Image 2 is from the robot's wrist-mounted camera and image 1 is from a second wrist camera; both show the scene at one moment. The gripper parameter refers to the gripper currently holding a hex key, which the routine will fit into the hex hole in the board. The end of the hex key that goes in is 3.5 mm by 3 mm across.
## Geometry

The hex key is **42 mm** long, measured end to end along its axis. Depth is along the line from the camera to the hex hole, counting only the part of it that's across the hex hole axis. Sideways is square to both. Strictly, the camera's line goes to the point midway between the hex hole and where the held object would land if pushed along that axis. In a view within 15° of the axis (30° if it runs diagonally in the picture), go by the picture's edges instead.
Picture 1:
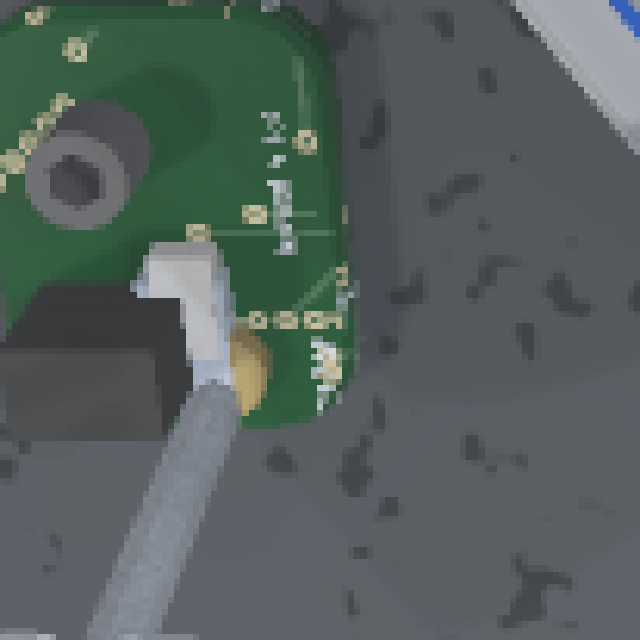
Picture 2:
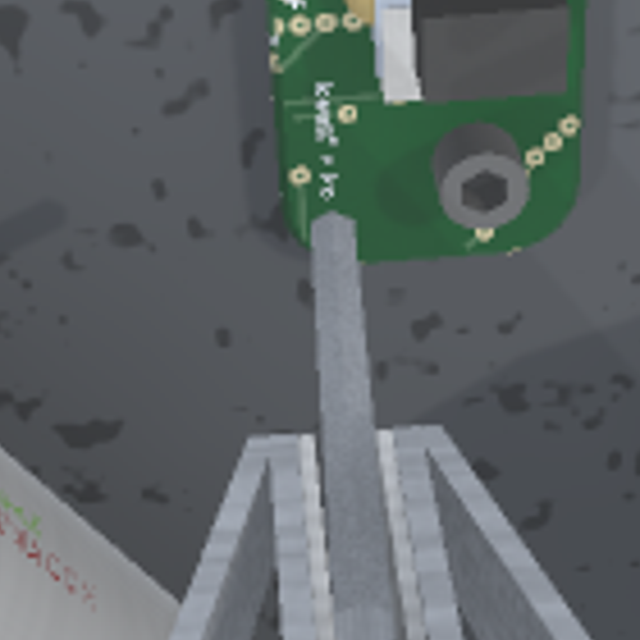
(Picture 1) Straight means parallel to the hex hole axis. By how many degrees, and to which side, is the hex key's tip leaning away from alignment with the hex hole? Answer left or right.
3 degrees, left
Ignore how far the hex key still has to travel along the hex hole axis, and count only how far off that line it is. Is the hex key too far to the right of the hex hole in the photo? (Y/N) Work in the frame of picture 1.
Y
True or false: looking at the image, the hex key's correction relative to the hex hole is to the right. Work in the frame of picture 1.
False
